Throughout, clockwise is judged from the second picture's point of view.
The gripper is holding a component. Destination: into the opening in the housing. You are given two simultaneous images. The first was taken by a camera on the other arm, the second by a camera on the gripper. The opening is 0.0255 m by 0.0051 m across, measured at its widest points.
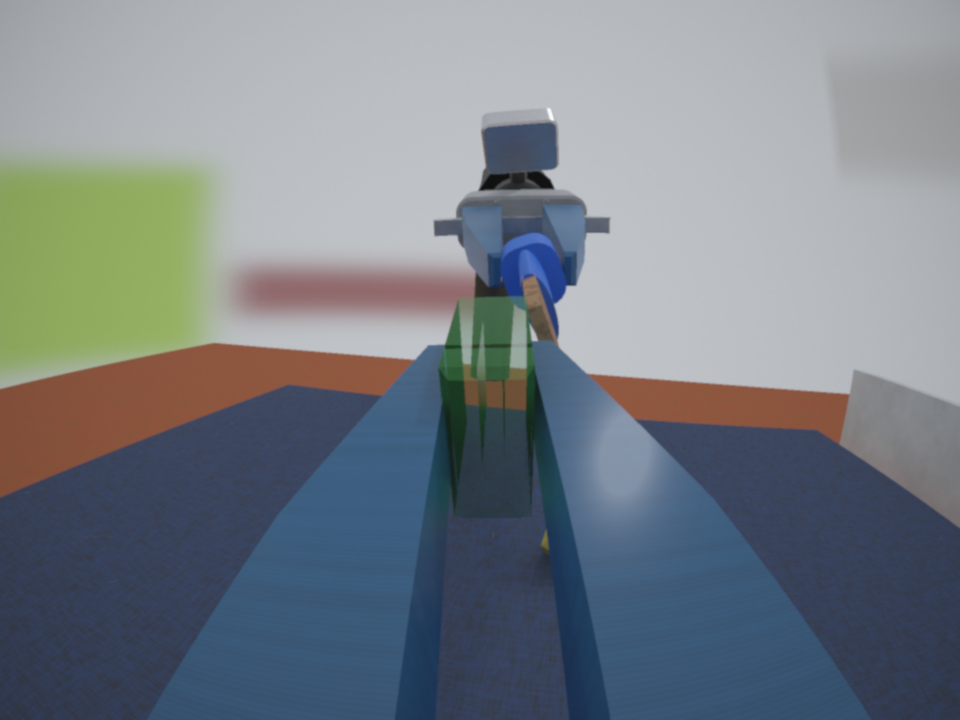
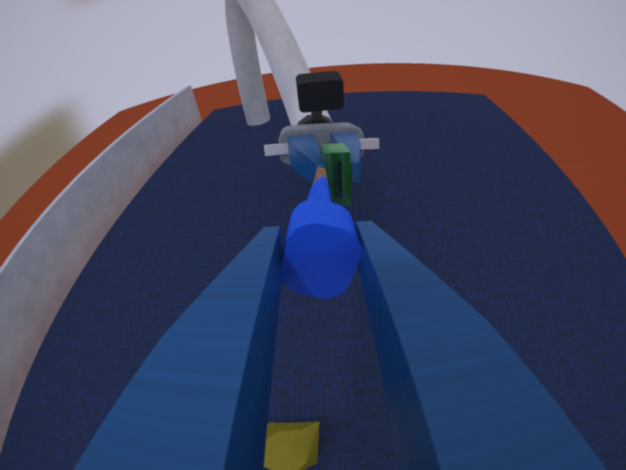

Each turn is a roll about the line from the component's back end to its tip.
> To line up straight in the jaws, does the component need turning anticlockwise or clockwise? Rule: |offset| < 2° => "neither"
Anticlockwise
